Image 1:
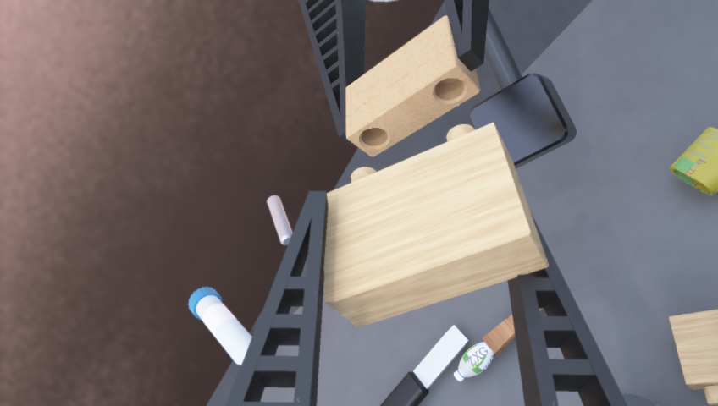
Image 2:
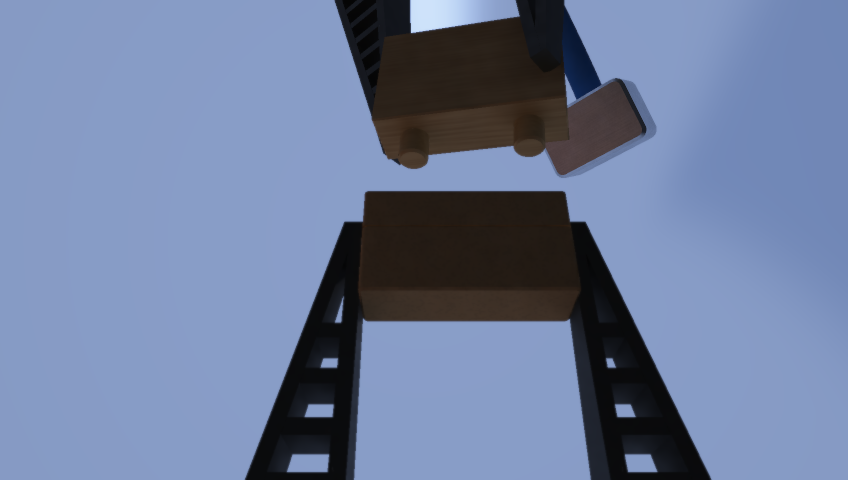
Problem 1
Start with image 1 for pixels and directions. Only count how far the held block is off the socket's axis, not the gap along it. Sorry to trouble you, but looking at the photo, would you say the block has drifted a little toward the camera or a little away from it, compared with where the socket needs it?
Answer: toward
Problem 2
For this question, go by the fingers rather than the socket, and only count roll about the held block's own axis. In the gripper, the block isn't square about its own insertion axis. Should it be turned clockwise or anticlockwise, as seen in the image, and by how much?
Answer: clockwise, 28°
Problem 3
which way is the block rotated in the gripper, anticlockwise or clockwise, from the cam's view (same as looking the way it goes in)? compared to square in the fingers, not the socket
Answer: anticlockwise
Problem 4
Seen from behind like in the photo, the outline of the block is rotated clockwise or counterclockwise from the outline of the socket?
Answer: clockwise
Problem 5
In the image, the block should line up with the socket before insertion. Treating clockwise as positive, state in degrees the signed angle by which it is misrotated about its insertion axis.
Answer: +13°
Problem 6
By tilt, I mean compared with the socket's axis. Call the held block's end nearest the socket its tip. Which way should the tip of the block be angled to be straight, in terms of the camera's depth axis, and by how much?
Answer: Toward the camera, 2°
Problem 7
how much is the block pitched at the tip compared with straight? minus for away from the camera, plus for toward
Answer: -2°
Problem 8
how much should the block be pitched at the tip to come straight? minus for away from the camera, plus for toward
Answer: +2°
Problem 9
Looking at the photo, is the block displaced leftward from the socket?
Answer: Yes
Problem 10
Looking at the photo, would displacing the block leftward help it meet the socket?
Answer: No
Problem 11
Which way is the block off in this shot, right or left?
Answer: It's off to the left.
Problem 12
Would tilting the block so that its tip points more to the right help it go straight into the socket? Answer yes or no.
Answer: yes
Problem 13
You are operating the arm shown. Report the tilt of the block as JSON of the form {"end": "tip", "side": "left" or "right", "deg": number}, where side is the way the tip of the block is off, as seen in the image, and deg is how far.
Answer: {"end": "tip", "side": "left", "deg": 3}
